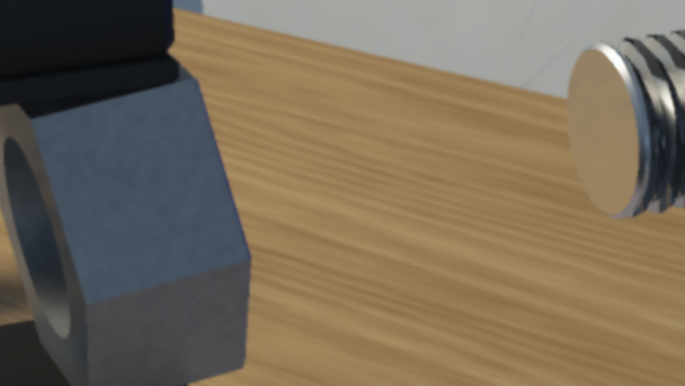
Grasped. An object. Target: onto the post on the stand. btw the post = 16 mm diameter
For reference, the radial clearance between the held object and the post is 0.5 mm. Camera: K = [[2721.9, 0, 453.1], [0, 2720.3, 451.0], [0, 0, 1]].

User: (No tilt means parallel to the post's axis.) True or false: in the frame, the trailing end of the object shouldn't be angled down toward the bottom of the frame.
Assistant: True
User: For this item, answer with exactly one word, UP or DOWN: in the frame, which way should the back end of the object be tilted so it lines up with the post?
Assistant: UP
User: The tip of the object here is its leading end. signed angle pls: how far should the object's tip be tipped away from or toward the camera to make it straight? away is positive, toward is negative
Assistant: +2°
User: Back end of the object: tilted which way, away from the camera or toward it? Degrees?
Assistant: Away from the camera, 2°
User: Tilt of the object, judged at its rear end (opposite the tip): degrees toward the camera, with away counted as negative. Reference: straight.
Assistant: -2°
